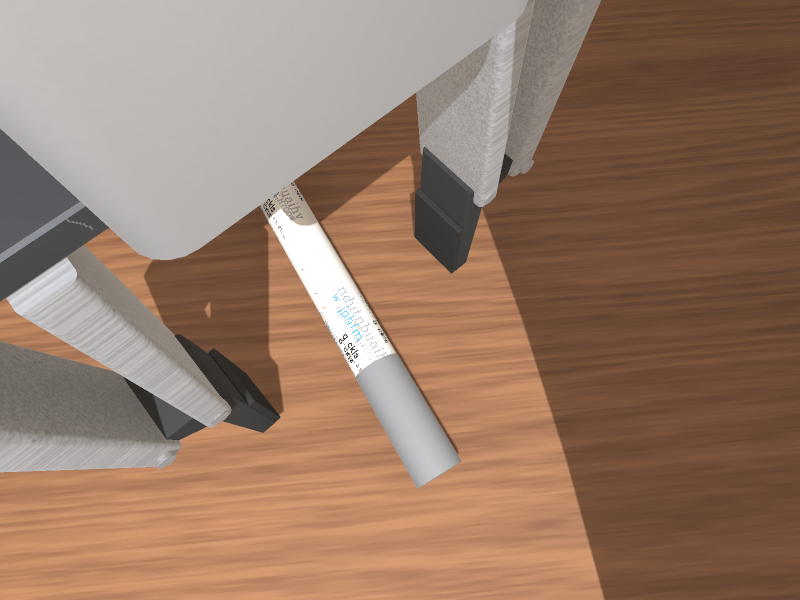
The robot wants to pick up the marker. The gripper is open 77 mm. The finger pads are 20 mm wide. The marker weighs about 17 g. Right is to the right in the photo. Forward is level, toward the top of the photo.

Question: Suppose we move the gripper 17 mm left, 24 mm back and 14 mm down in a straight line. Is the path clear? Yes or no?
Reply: No
